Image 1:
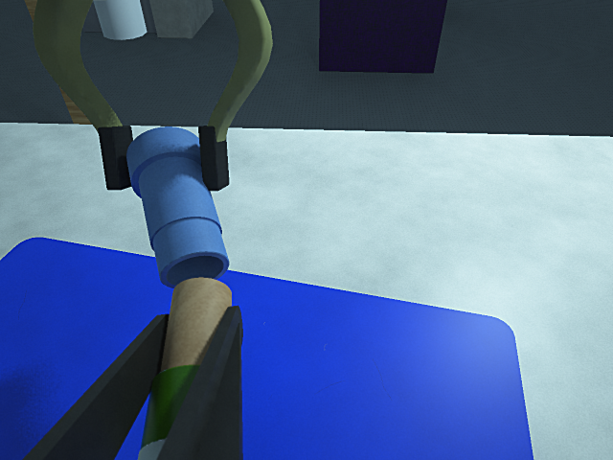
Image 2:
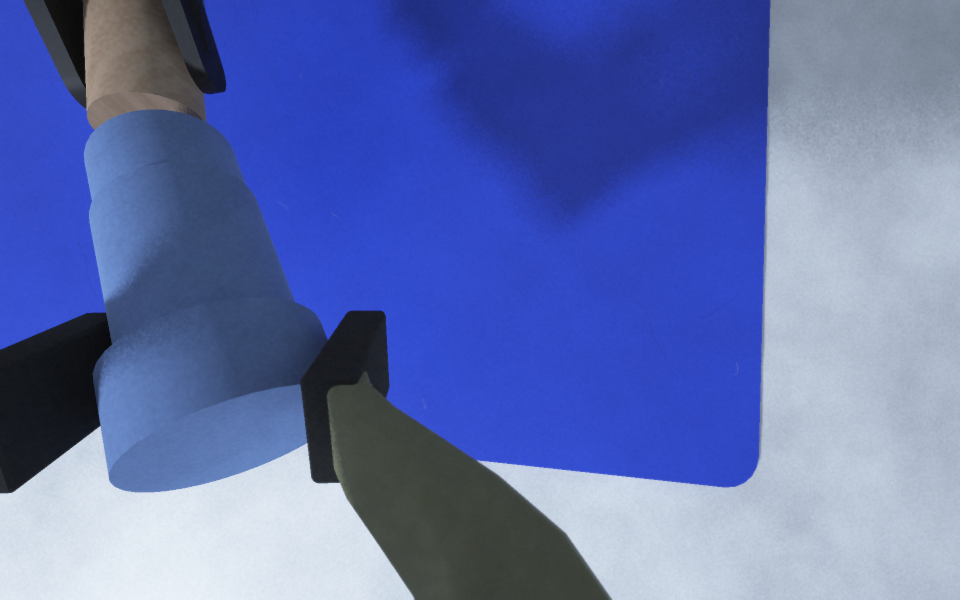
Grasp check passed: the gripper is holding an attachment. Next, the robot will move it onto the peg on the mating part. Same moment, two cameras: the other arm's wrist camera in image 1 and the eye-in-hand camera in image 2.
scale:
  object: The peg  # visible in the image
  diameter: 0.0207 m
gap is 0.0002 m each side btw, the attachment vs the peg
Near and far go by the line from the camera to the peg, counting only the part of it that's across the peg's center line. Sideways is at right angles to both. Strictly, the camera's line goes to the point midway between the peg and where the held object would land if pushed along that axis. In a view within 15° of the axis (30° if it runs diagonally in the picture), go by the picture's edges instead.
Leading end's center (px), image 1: [195, 271]
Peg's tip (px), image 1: [202, 295]
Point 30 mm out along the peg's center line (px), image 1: [208, 234]
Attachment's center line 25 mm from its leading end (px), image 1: [182, 219]
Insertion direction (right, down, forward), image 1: [0.10, 0.72, -0.69]
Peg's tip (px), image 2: [150, 125]
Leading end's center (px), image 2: [165, 162]
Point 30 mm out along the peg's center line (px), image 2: [160, 258]
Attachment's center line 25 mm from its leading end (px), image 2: [192, 256]
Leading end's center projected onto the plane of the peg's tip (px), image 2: [162, 119]
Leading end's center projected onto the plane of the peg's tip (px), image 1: [193, 294]
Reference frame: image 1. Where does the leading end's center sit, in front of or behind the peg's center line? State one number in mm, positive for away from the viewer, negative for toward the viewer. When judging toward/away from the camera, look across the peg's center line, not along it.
-0.2
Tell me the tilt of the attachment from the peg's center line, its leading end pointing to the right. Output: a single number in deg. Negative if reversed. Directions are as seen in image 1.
+17
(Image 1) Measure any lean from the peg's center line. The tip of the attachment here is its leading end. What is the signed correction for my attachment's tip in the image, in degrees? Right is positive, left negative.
-17°
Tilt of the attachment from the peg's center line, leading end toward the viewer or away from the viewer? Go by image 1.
Away
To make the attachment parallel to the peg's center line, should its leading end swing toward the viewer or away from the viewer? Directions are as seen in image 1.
Toward
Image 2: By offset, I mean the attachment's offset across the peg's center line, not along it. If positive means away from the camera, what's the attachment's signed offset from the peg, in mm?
-2.6 mm
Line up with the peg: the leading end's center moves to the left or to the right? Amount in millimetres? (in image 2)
2.1 mm left
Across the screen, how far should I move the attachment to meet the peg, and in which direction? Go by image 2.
2.1 mm to the left
